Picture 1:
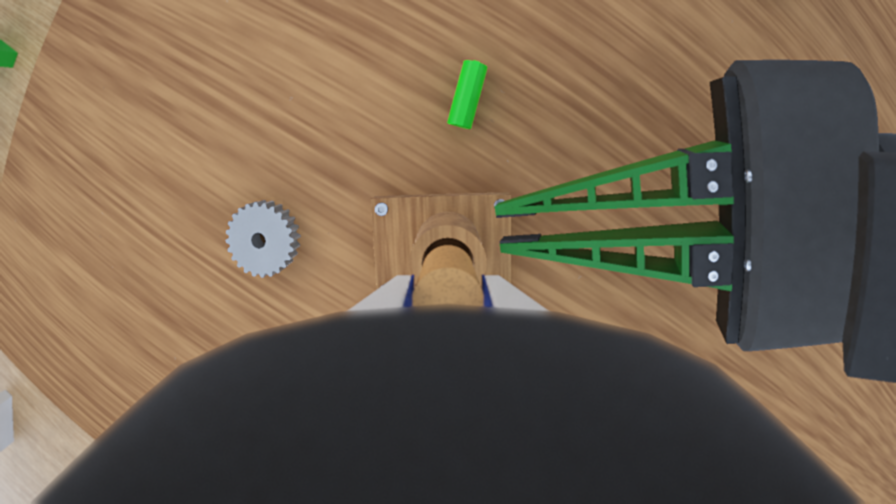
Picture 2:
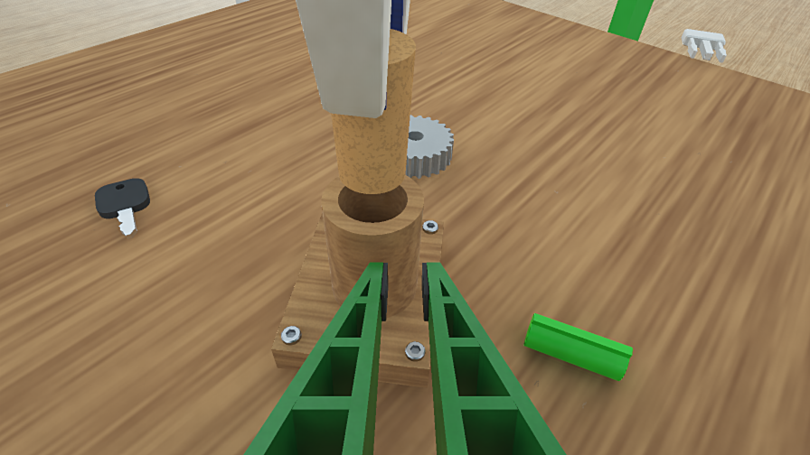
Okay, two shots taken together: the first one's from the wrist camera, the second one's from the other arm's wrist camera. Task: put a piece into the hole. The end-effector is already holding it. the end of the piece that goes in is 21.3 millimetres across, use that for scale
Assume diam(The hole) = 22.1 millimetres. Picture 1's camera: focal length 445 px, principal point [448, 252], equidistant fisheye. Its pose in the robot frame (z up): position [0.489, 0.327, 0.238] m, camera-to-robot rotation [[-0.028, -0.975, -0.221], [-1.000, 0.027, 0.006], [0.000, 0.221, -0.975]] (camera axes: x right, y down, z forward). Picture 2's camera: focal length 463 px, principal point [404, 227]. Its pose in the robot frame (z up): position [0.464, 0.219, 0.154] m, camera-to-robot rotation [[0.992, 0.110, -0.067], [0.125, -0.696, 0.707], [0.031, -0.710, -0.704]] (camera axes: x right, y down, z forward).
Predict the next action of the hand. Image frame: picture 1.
It's lined up and straight, so push it straight in.

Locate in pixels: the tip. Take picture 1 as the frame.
[447, 270]

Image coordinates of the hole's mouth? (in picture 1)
[447, 263]

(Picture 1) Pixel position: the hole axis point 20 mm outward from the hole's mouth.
[447, 276]

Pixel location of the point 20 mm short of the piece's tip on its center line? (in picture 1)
[447, 284]

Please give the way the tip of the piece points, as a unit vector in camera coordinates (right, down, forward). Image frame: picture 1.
[0.00, -0.22, 0.98]

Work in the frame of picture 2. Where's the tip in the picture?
[372, 172]

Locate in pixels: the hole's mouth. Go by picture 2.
[372, 198]

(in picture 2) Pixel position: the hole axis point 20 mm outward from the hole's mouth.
[371, 146]

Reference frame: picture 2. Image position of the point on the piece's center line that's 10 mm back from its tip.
[371, 144]

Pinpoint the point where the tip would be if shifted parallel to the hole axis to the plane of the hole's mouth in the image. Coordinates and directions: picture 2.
[372, 198]

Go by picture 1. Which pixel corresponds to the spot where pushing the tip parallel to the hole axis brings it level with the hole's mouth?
[447, 263]
